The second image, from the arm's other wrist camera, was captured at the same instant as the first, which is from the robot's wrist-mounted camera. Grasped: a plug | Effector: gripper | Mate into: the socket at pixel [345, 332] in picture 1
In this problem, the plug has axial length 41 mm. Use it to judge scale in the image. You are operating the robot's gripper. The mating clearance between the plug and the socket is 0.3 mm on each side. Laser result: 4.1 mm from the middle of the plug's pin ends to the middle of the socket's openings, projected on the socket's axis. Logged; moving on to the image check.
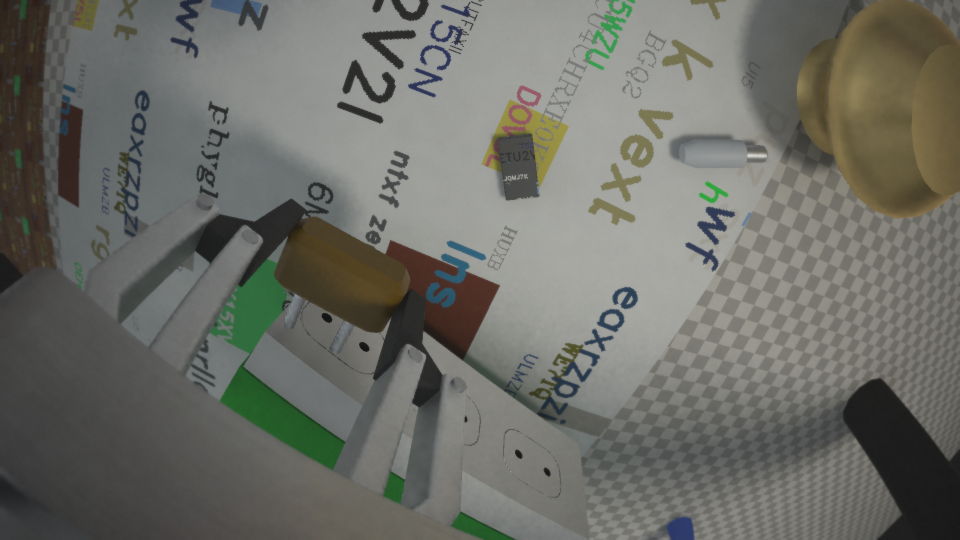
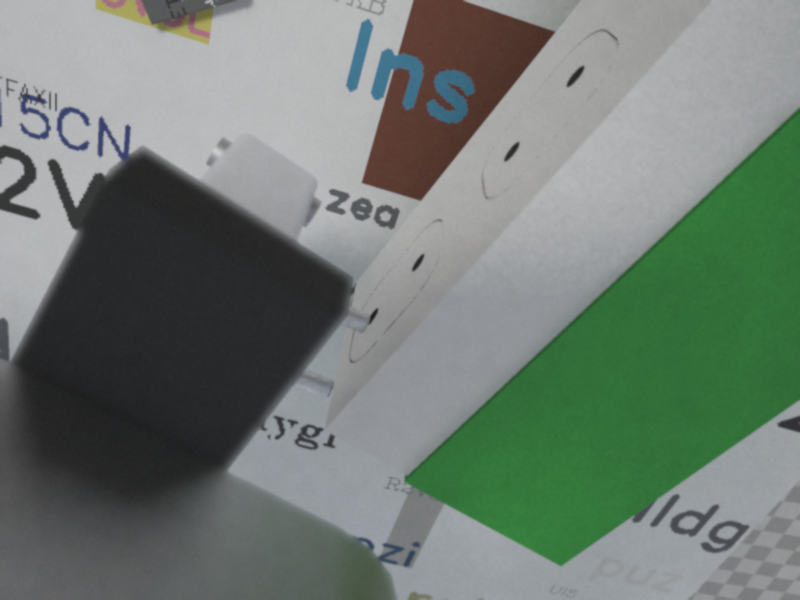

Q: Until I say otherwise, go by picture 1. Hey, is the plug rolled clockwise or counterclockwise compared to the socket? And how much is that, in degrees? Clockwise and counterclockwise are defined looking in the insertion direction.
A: Counterclockwise, 5.4 degrees

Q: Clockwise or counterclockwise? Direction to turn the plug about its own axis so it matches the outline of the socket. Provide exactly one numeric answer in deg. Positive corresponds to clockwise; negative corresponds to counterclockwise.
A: 5.4

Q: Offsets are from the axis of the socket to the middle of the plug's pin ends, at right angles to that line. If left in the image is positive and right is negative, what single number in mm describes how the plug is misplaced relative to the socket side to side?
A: +9 mm

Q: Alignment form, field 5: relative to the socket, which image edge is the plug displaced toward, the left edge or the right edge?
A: Left edge

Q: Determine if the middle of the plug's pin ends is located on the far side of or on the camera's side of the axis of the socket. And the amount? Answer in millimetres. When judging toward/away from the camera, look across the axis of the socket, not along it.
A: Camera's side, 20 mm

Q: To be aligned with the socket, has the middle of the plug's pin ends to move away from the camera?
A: Yes

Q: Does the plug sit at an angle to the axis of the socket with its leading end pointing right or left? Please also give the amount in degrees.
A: Right, 9.2 degrees

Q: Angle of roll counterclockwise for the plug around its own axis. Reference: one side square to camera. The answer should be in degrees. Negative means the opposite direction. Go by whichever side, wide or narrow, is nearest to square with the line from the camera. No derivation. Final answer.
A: -1.8
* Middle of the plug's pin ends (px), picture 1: (311, 338)
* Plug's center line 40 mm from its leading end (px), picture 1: (354, 251)
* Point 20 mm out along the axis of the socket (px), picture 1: (372, 301)
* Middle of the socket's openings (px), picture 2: (394, 290)
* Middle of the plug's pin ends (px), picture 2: (348, 358)
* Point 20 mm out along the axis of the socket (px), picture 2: (324, 245)
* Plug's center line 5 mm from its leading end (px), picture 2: (327, 349)
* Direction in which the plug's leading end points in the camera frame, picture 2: [0.90, 0.40, 0.20]
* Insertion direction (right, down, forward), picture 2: [0.81, 0.51, 0.27]
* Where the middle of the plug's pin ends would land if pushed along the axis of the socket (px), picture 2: (363, 367)
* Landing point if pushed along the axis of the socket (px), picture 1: (306, 344)
